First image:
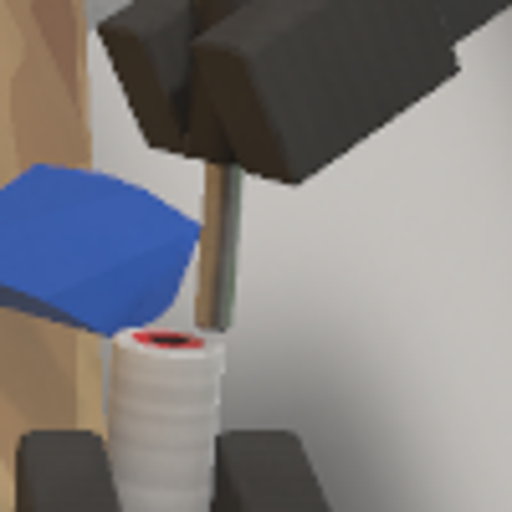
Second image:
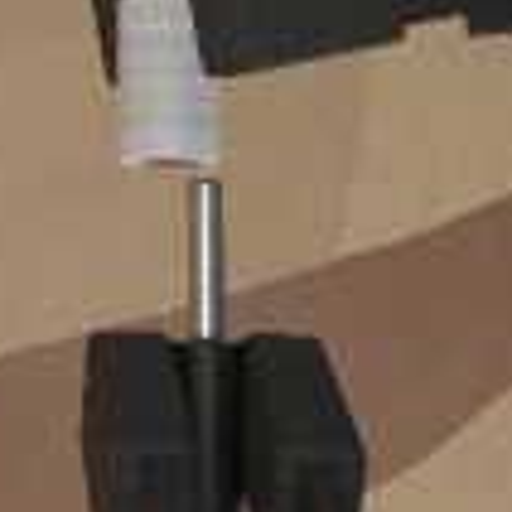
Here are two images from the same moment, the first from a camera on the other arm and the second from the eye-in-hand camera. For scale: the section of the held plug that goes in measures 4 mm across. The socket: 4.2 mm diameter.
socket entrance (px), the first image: (168, 339)
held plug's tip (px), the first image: (212, 328)
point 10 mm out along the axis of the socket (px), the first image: (175, 246)
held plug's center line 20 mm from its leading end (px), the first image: (227, 138)
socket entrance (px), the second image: (169, 163)
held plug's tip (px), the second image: (205, 178)
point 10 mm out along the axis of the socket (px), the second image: (169, 251)
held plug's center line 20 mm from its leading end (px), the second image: (206, 359)
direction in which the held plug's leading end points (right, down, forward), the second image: [0.02, -0.99, 0.16]
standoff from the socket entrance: 1.9 mm
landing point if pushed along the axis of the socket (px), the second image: (204, 161)
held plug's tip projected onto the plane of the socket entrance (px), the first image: (211, 346)
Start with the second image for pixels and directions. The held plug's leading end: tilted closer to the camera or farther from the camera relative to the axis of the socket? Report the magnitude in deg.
0 deg
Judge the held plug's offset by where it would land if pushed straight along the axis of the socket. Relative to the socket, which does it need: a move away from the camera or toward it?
away
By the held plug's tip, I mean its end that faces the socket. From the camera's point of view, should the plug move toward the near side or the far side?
Toward the far side.
